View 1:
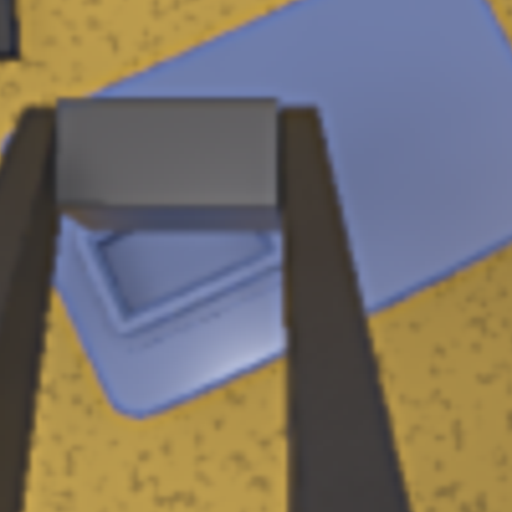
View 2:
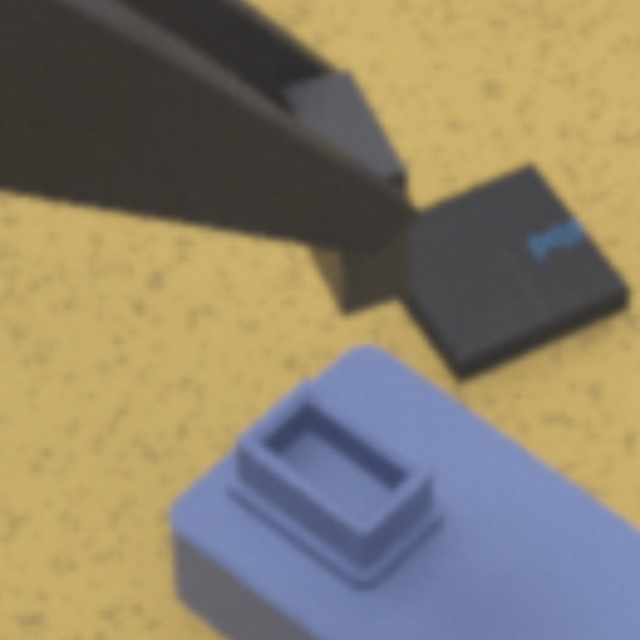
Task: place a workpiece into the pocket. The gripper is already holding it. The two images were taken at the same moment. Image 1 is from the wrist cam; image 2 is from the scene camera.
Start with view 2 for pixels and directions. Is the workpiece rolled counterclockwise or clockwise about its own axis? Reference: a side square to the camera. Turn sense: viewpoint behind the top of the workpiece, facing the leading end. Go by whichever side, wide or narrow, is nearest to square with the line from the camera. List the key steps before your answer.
Across its leading end, its midline runs from (315, 268) to (382, 246)
Square to the camera, that would run from (313, 258) to (385, 255)
So it's rolled about 21° counterclockwise
Answer: Counterclockwise
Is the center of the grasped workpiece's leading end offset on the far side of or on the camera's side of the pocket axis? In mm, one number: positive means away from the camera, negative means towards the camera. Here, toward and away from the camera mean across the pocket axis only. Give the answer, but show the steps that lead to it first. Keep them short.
Leading end at (349, 257), pocket at (335, 454)
Gap along the axis ≈ 56.1 mm
Pushed straight in, it lands at (348, 468)
Its miss has a component of 13.9 px towards the camera
Scale that way ≈ 4.72 px/mm
Offset = 13.9 / 4.72 = 2.9 mm
Answer: -2.9
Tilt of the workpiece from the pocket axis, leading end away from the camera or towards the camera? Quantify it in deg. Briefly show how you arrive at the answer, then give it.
Leading end at (349, 257)
30 mm back along its center line: (343, 128)
If it were straight, that would be at (349, 128)
The difference has a component of 0.3 px away from the camera
At about 4.97 px/mm, that's 0.3 / 4.97 = 0.1 mm
Its top leans asin(0.1 / 30) = 0° that way
Answer: 0 deg
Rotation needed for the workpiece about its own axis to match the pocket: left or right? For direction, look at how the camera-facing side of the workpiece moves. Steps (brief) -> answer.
Across its leading end, its midline runs from (315, 268) to (382, 246)
Matched to the pocket, that would run from (324, 278) to (373, 236)
So it's rolled about 26° left
Answer: Right
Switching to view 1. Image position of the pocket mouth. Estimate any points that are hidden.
(180, 244)
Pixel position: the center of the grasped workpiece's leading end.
(185, 187)
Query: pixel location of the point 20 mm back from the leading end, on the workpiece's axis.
(173, 165)
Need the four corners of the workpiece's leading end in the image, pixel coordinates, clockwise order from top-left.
(91, 140), (280, 141), (280, 233), (89, 232)
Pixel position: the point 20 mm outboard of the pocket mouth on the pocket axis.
(172, 230)
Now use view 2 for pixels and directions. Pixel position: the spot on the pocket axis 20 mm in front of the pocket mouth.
(334, 382)
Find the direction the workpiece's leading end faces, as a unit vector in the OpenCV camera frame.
[-0.03, 0.61, 0.79]
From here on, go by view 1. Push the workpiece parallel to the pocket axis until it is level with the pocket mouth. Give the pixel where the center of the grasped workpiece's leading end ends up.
(203, 238)
